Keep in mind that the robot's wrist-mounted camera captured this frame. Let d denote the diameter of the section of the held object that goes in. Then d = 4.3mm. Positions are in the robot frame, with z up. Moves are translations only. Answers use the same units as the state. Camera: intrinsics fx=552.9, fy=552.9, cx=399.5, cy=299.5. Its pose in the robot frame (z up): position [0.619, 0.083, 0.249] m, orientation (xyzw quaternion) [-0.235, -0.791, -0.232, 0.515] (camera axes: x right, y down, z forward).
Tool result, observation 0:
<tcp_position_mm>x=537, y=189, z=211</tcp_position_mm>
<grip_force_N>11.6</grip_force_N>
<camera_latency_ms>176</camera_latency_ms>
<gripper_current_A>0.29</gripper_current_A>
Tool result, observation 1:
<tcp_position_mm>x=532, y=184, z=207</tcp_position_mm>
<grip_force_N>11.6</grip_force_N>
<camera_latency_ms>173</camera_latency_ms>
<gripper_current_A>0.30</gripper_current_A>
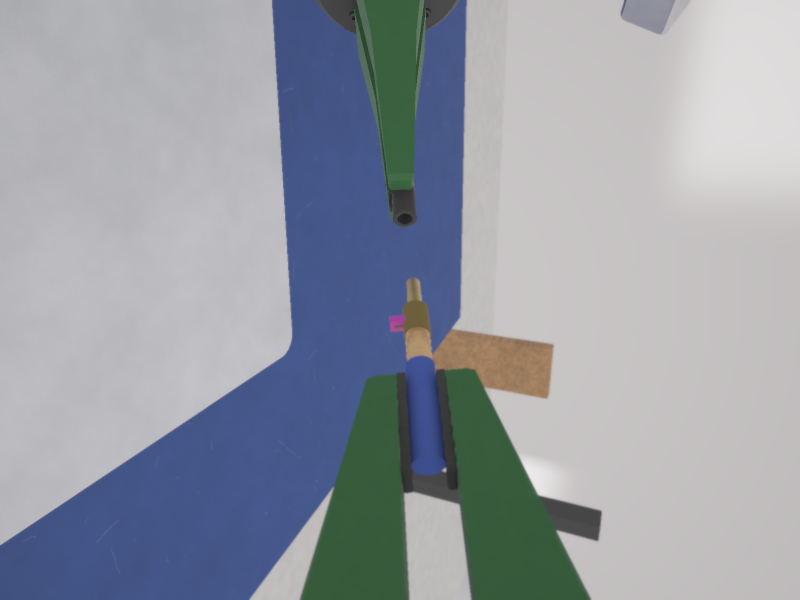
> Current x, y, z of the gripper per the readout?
x=532, y=184, z=207
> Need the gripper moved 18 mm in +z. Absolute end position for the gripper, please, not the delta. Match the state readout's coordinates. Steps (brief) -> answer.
Now at x=532, y=184, z=207
Move by x=0, y=0, z=18
x: 532 + 0 = 532
y: 184 + 0 = 184
z: 207 + 18 = 225
=> x=532, y=184, z=225
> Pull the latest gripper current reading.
0.30 A
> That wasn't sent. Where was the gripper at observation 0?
x=537, y=189, z=211
